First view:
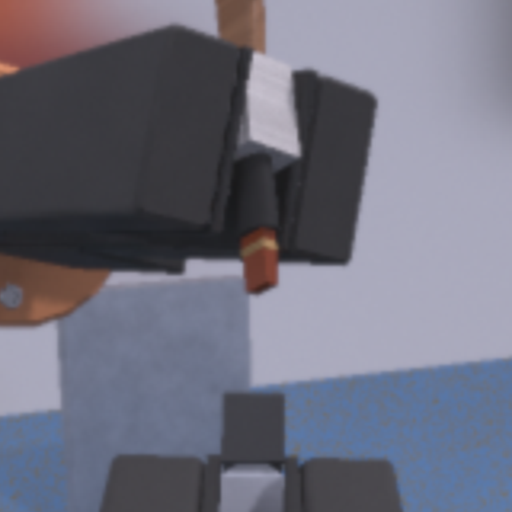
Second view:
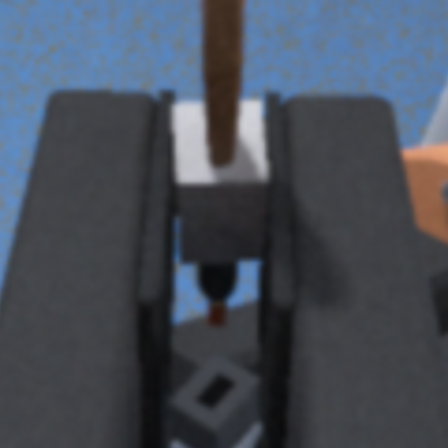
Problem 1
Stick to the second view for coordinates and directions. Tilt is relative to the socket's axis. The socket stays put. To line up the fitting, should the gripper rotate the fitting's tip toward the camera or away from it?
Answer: Rotate the tip 4.9° toward the camera.
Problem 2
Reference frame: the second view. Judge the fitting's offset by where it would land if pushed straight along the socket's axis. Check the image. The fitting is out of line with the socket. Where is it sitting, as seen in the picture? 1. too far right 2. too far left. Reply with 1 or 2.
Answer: 1
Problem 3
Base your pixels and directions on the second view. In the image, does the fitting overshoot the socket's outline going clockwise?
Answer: No.
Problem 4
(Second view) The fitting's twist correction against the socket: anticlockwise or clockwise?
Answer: The twist correction is clockwise.
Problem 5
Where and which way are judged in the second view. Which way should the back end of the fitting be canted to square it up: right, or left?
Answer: It should be canted left.
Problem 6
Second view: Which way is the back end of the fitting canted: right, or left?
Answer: It's canted right.
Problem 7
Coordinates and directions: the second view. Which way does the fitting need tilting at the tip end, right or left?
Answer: Right
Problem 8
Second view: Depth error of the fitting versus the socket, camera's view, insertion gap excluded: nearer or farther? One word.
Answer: farther
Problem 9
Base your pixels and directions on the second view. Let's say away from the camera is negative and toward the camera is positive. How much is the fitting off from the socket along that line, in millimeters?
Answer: -1.9 mm
